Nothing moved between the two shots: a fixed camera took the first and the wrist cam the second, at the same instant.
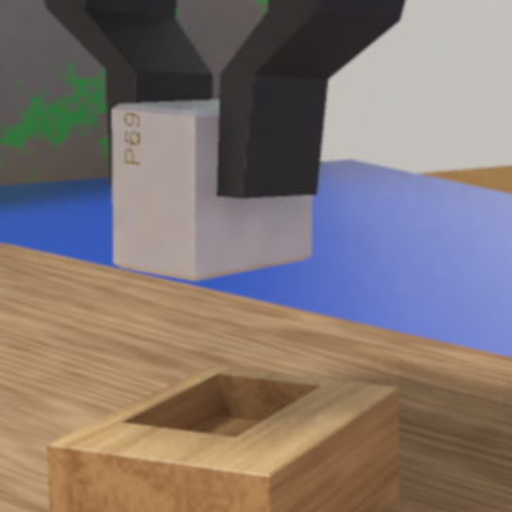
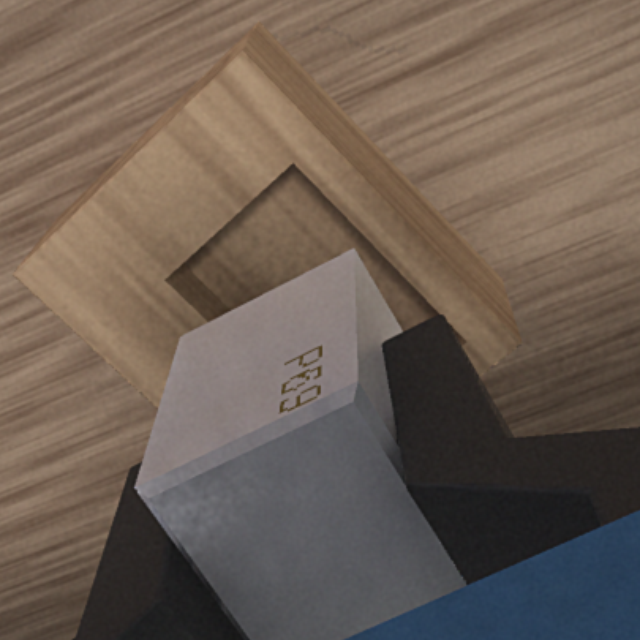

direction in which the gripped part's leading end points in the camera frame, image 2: [0.05, -0.39, 0.92]

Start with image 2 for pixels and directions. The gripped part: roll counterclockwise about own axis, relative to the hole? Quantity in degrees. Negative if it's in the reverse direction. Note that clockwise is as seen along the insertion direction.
-14

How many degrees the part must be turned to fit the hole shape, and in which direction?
14° counterclockwise

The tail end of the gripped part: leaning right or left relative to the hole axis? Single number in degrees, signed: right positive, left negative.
1

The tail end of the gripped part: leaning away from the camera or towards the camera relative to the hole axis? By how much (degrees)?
1° away

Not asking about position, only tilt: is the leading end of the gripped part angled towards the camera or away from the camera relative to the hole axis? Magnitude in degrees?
1° towards
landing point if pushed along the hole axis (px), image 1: (218, 398)
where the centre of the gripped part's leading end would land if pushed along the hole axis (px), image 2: (341, 307)
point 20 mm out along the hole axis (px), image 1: (224, 301)
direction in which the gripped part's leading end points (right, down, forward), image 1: [-0.04, 0.99, 0.14]
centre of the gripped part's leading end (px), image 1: (215, 263)

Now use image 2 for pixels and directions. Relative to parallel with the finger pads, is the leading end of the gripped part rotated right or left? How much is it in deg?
1° right
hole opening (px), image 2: (316, 311)
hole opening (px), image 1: (226, 403)
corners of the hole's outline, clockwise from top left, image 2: (164, 280), (293, 162), (467, 342), (336, 445)

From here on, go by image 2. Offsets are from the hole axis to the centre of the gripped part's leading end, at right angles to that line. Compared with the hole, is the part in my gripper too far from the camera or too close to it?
It's too close to the camera.
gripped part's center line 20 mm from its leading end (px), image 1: (215, 158)
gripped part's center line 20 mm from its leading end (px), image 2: (336, 510)
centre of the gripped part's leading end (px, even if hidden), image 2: (336, 403)

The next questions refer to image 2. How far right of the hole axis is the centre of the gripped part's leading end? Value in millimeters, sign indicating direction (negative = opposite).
3.2
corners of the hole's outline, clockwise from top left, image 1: (121, 422), (218, 373), (321, 385), (235, 437)
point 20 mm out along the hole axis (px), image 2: (309, 379)
